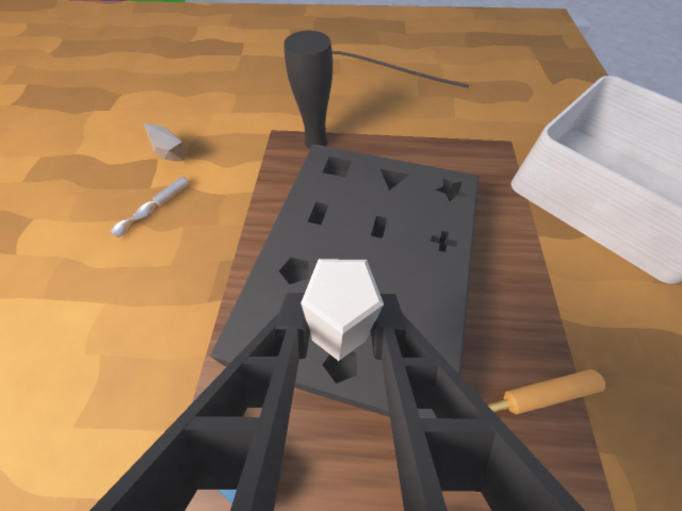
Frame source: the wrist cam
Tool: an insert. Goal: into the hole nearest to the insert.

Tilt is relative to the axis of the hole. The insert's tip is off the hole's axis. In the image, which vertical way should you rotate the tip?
Down
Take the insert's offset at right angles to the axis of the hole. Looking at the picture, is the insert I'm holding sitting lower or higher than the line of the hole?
lower
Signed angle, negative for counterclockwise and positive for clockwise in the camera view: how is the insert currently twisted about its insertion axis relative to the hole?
-16°
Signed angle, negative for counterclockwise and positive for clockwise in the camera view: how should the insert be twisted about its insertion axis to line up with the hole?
16°
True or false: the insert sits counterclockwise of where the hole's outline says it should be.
True.
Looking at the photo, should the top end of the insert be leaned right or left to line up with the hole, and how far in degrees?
Left, 2°
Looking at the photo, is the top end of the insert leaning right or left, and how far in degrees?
Right, 2°
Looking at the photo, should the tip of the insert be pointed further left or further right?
It should be pointed further right.
